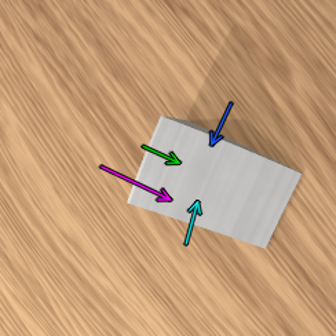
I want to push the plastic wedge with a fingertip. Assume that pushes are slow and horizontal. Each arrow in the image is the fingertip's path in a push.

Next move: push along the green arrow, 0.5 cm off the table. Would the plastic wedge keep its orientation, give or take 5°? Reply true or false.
true
